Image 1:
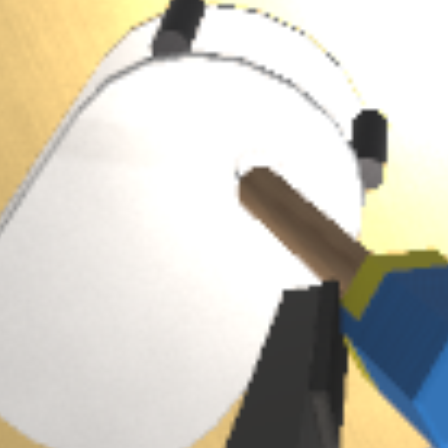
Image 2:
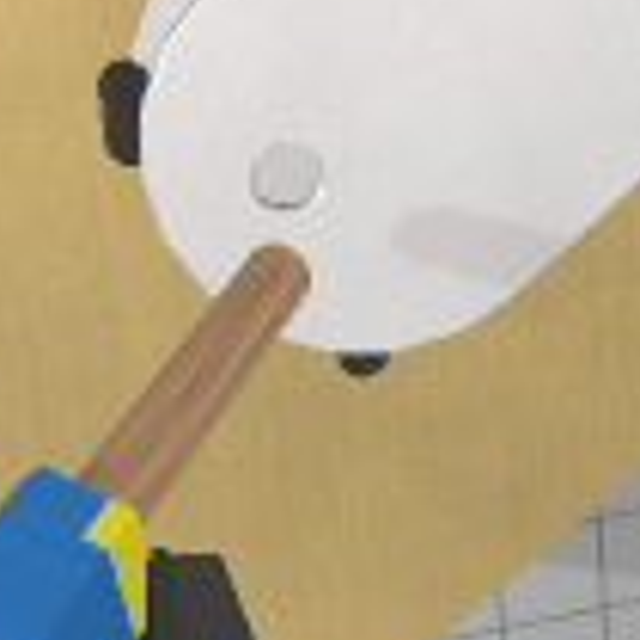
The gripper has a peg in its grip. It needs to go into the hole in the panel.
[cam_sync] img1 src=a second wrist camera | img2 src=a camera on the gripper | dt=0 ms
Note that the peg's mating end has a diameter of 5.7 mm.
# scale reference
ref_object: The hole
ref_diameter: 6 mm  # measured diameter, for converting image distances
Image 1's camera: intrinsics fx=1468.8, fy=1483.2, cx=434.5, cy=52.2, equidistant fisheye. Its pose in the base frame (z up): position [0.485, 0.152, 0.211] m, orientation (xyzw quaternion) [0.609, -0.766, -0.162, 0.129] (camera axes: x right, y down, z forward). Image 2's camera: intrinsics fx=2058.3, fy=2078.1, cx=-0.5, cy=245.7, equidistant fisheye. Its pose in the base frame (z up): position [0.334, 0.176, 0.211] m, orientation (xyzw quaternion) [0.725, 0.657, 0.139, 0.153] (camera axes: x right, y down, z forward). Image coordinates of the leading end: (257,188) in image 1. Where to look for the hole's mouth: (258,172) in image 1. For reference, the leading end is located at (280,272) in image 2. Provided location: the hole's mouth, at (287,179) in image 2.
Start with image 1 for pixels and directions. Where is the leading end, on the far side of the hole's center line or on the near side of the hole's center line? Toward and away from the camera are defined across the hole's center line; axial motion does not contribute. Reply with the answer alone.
near side
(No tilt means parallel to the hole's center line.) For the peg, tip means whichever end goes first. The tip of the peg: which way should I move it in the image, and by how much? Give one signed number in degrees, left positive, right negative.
-22.5°
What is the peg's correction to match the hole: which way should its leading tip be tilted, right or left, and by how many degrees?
Right, 22.5 degrees
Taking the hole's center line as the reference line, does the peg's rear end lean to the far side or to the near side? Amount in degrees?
16.5° to the near side
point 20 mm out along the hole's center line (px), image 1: (240,254)
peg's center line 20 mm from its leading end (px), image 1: (318,242)
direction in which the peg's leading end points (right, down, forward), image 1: [-0.44, -0.21, 0.88]
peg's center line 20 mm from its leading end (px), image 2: (188,396)
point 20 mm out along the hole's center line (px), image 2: (319,275)
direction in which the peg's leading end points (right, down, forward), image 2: [0.45, -0.45, 0.77]
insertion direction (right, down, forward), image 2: [0.00, -0.40, 0.91]
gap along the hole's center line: 11.2 mm
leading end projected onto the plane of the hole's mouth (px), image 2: (264,219)
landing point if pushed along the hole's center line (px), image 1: (267,145)
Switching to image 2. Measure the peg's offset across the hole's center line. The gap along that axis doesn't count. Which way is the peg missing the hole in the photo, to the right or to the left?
It's missing it to the left.
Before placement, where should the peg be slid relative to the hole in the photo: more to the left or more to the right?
It should be slid more to the right.
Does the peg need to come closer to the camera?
Yes.
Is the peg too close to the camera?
No.
